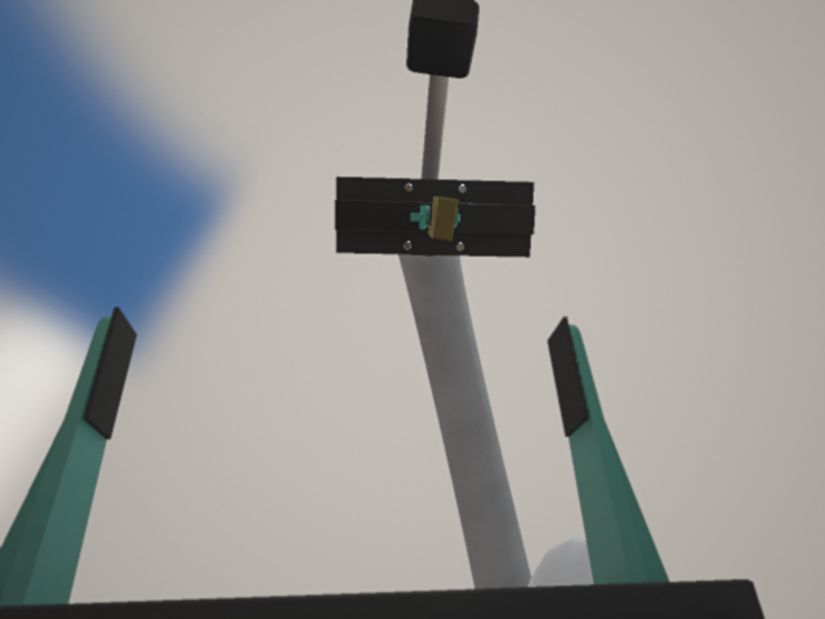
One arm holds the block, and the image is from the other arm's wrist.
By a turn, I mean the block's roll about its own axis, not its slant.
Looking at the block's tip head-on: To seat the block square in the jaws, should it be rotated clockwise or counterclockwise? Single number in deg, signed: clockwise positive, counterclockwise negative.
-7
